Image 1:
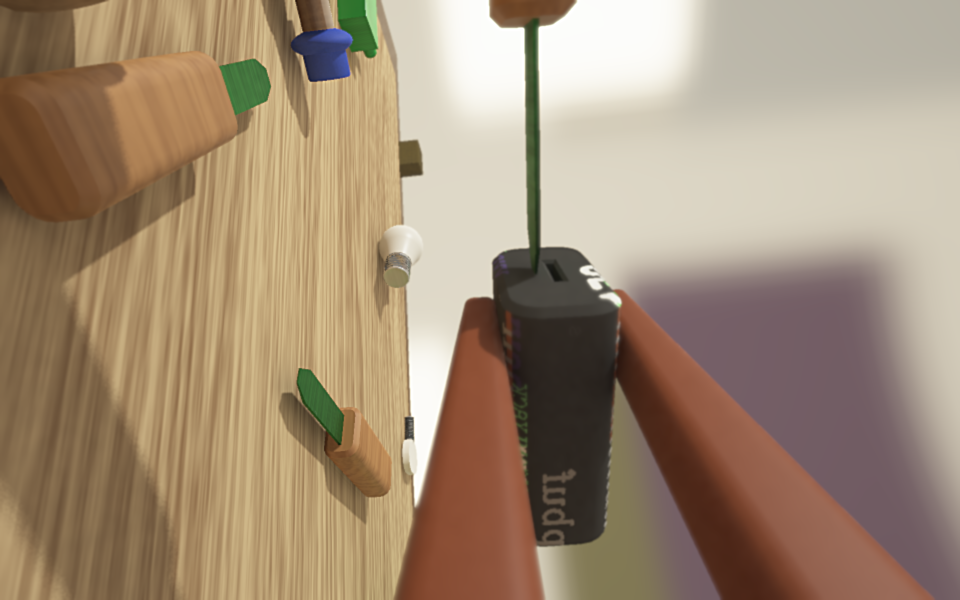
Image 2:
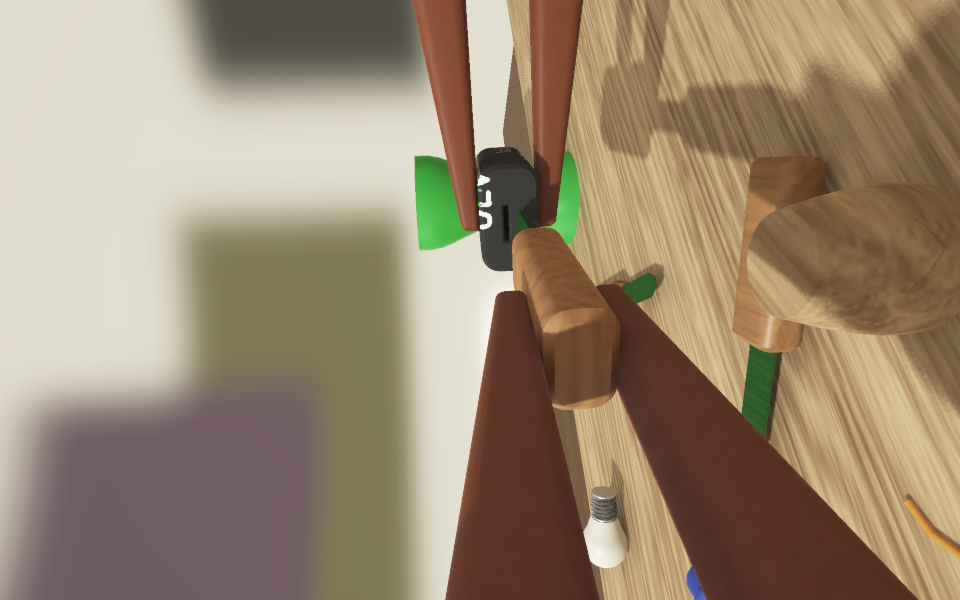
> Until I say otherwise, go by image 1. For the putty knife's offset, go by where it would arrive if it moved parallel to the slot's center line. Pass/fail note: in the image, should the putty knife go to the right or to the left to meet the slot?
To the right

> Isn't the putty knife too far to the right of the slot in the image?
No

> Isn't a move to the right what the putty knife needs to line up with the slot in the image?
Yes

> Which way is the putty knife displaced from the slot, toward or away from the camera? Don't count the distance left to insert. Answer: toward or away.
toward

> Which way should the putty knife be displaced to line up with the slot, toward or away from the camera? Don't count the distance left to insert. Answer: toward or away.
away
